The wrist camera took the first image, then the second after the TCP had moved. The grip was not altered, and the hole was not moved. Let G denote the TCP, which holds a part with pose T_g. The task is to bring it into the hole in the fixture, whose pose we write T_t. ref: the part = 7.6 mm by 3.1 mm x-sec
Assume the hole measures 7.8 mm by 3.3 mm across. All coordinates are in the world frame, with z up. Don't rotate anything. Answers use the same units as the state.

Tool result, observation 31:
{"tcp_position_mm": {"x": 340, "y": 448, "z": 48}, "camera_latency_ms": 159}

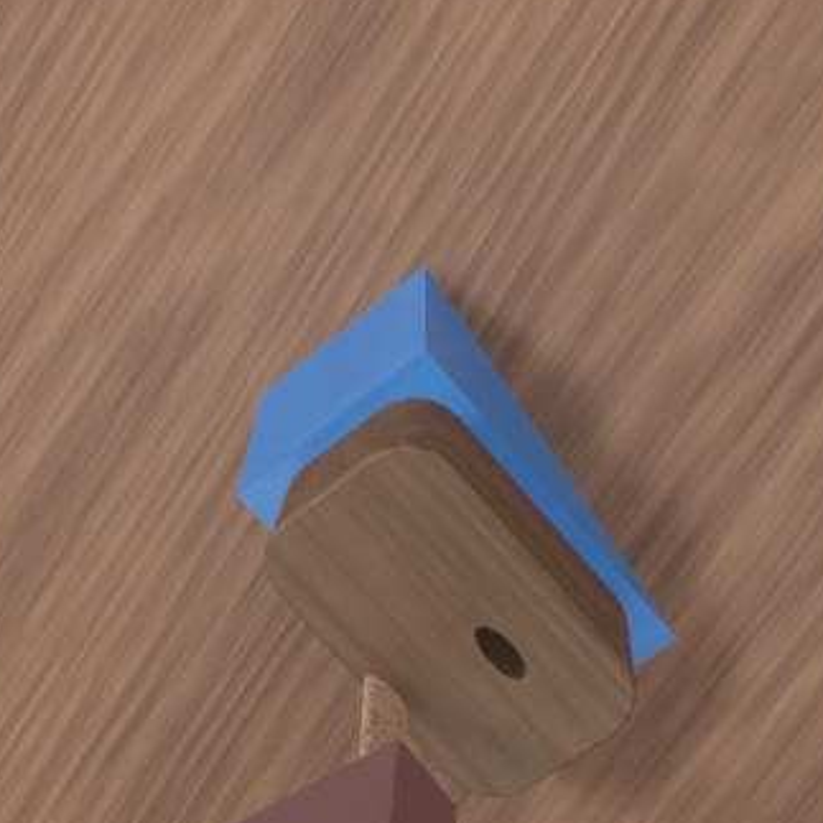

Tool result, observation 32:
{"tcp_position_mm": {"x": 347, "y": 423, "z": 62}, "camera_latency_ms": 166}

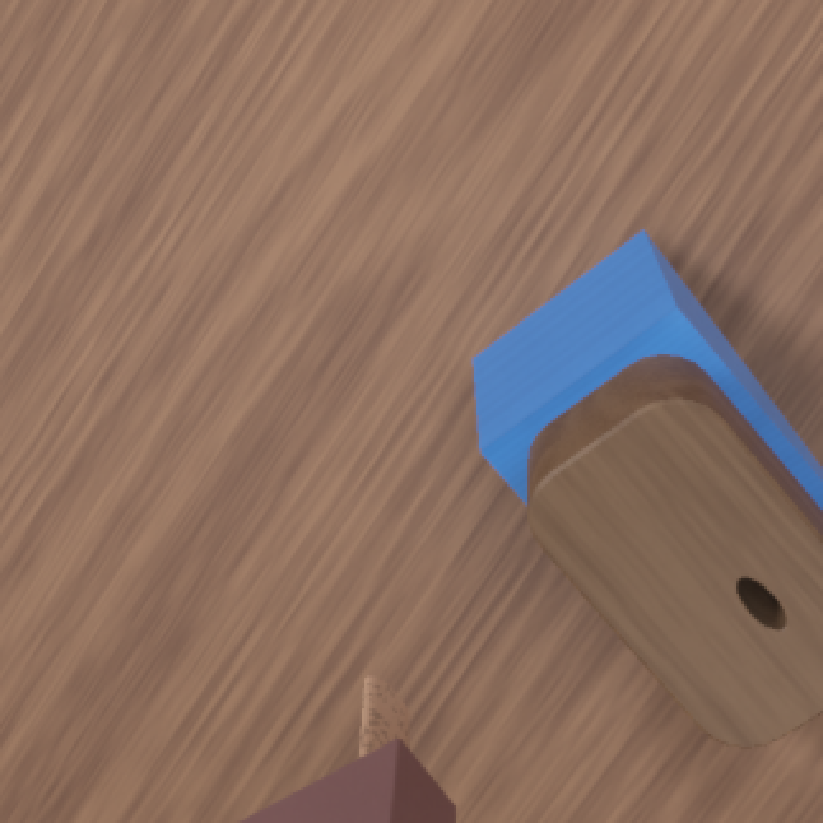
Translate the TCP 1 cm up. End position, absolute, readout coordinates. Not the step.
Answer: {"x": 347, "y": 423, "z": 72}
